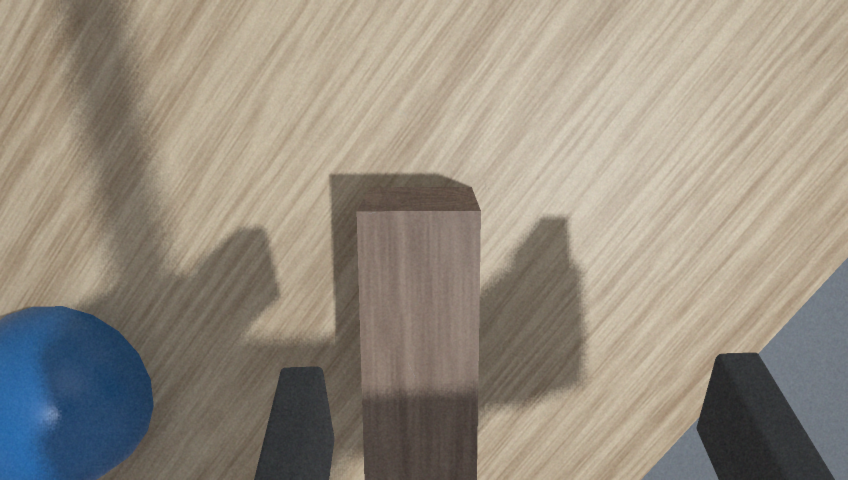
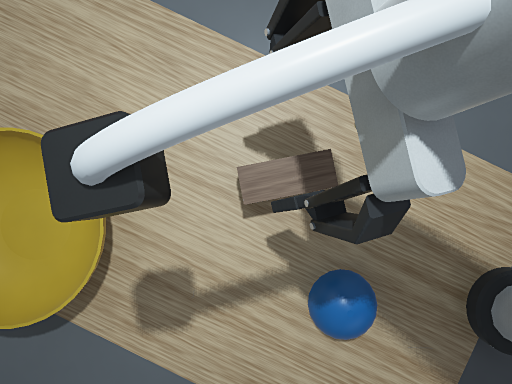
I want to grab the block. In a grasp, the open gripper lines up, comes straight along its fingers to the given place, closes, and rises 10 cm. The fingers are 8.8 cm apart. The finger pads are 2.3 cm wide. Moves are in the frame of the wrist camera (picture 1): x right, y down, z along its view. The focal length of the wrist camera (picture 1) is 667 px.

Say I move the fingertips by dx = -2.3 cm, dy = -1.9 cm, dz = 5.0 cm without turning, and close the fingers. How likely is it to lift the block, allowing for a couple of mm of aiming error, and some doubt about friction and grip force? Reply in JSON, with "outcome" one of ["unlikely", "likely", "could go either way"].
{"outcome": "could go either way"}
